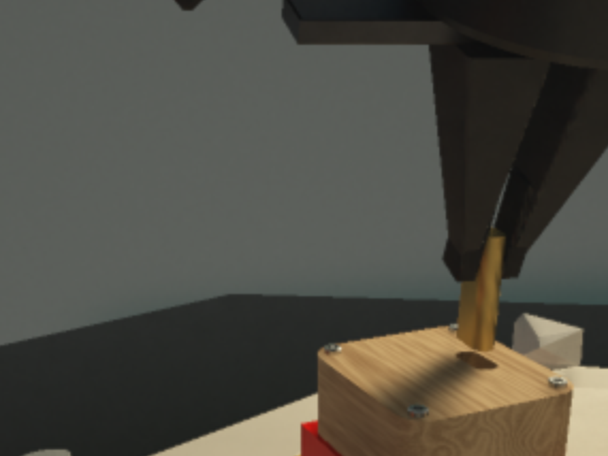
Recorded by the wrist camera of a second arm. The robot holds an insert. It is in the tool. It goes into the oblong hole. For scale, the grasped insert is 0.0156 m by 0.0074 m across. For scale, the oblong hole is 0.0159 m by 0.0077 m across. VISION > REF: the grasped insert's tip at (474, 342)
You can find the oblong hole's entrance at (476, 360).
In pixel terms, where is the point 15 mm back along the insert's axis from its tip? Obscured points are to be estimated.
(479, 294)
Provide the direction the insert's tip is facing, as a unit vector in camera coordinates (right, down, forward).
[-0.01, 0.93, 0.38]
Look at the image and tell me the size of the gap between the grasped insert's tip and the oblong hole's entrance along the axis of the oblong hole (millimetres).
5
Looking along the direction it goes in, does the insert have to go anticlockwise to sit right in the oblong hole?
Yes
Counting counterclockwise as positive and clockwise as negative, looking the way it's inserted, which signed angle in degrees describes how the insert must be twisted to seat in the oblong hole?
9°
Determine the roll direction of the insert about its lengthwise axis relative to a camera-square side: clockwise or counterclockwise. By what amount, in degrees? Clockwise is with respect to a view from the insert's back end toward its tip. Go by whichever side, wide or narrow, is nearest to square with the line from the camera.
28° counterclockwise
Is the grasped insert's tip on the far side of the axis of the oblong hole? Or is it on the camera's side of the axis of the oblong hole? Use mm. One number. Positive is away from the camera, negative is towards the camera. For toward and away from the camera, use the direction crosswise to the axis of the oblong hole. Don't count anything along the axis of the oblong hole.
2
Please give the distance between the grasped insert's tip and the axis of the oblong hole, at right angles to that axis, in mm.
2
